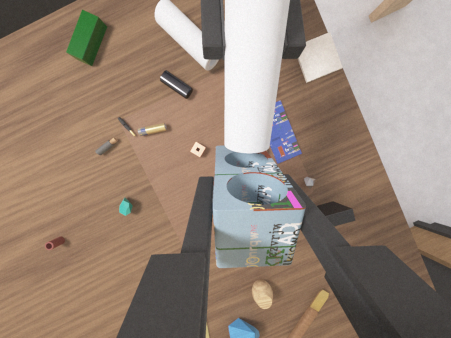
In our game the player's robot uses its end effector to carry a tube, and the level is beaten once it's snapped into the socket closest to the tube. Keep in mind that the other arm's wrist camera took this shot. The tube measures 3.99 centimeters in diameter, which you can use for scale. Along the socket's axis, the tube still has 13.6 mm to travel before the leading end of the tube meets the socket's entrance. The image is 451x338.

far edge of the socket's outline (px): [246, 150]
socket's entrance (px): [246, 158]
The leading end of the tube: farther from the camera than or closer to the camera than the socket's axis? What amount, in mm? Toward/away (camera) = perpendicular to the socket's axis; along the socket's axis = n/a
Unclear from this view: somewhere between 2 mm closer and 8 mm farther. A closer look or another angle would help.
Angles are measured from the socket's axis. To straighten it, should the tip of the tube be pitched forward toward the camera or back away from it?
The tip should be pitched forward toward the camera.
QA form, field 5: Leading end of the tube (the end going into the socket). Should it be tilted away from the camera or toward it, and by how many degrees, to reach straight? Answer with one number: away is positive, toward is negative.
-2°
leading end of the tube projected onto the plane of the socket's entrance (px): [246, 158]
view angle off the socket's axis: 67°
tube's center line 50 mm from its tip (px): [251, 81]
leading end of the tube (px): [246, 144]
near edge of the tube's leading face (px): [246, 153]
